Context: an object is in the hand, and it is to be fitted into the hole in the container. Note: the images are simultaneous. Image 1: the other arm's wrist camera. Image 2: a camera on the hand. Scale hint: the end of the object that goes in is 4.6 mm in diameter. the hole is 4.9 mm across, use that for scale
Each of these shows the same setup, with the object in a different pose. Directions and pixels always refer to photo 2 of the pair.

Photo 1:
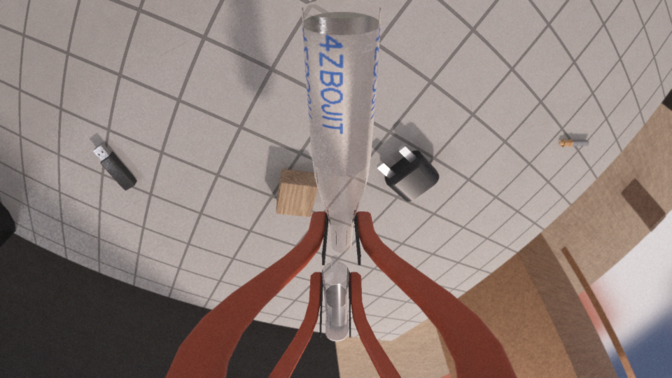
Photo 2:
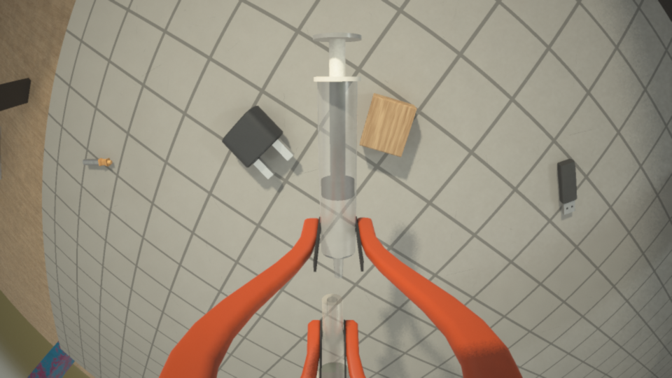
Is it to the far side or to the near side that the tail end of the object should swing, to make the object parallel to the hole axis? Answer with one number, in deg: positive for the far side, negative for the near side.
4
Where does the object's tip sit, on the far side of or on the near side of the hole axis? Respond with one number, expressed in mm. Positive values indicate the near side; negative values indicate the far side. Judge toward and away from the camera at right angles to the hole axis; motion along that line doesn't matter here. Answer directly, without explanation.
0.1
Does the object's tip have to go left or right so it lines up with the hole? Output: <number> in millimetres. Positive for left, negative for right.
3.1
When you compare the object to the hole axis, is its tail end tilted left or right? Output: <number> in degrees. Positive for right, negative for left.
0

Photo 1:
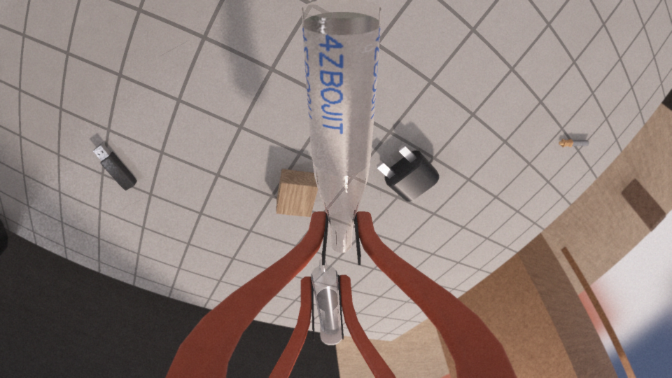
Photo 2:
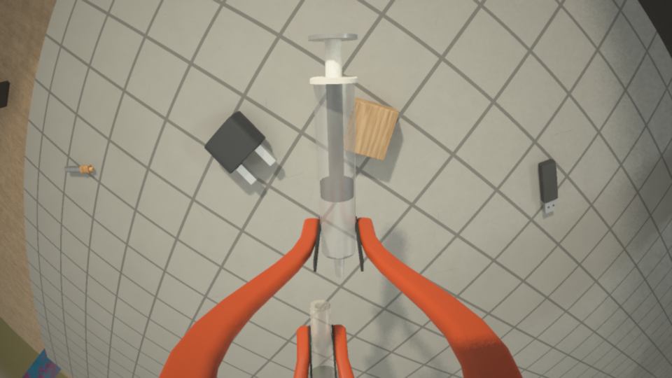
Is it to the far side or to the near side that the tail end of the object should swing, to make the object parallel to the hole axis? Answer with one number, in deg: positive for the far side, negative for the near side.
6
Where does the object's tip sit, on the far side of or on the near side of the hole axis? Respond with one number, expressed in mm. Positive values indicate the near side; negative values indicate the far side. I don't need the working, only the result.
-0.4
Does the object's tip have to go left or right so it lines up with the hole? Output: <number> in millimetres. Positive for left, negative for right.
9.5
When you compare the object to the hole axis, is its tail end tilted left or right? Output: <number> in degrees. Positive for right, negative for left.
-1

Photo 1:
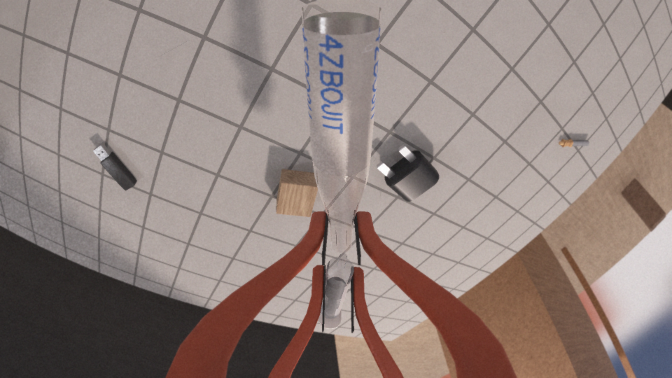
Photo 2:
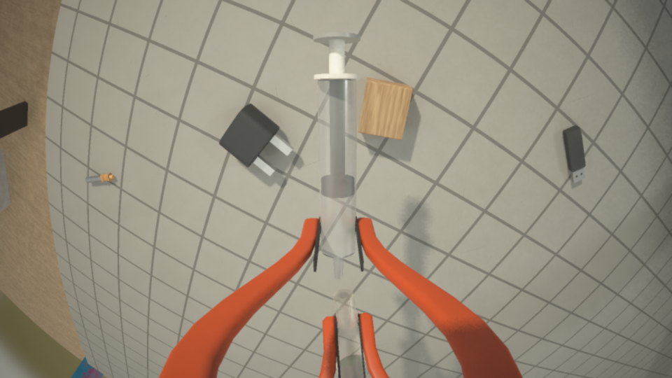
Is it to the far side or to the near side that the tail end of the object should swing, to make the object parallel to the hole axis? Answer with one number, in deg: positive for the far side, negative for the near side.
-2
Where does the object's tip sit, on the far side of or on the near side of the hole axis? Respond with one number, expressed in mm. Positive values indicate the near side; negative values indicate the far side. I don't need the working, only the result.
0.4
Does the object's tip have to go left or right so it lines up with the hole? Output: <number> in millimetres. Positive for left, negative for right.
-1.0
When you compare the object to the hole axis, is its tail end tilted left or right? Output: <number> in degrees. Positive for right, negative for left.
6

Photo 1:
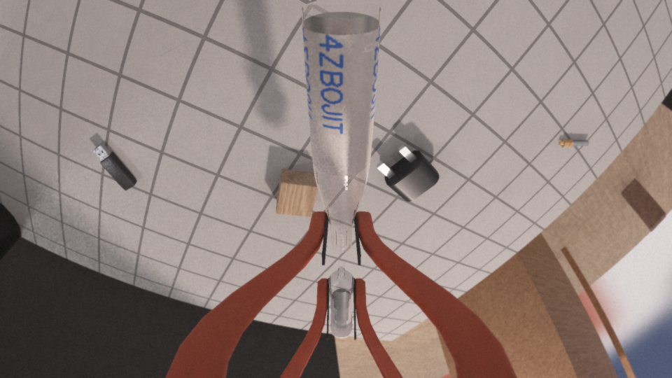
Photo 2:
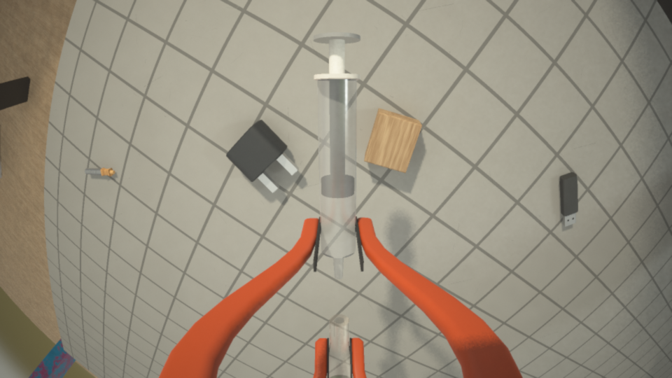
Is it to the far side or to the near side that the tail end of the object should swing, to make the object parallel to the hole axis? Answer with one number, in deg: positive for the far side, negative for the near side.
0
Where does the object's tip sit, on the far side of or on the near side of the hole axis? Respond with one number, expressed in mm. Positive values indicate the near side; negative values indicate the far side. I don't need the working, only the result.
0.0
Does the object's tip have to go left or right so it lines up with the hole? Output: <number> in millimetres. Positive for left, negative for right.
0.0
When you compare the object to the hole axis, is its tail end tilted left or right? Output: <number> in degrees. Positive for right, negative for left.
0

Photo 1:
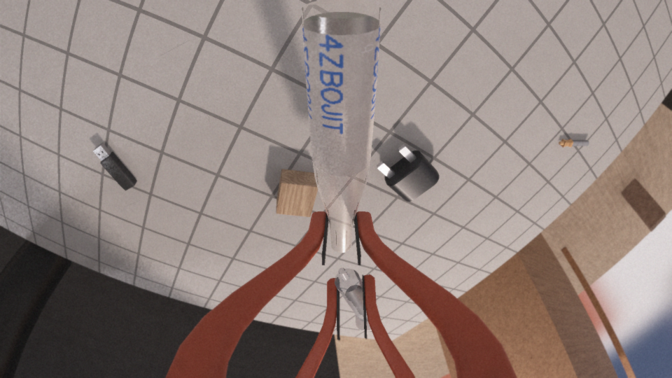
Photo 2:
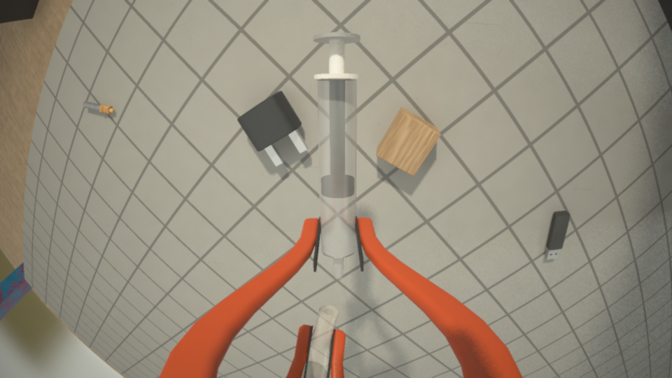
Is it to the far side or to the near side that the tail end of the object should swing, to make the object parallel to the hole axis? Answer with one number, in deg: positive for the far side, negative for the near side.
-2
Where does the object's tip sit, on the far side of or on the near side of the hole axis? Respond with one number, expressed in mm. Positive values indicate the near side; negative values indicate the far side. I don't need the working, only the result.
1.9
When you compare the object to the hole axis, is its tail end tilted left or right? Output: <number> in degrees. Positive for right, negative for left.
-13

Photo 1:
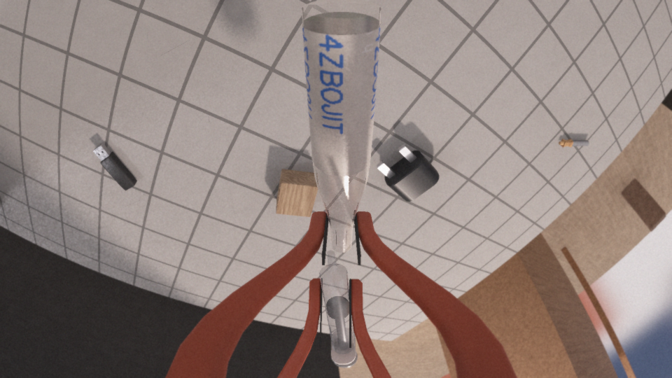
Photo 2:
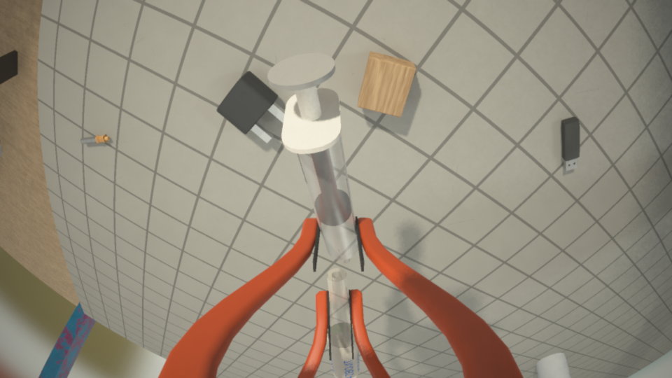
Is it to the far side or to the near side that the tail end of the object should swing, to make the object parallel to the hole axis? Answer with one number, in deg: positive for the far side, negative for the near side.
19
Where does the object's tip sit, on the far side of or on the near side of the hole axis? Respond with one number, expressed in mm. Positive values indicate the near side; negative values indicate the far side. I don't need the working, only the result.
-0.4
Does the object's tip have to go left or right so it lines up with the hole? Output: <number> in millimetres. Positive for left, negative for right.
5.2
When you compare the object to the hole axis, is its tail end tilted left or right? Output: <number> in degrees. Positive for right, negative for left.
-5
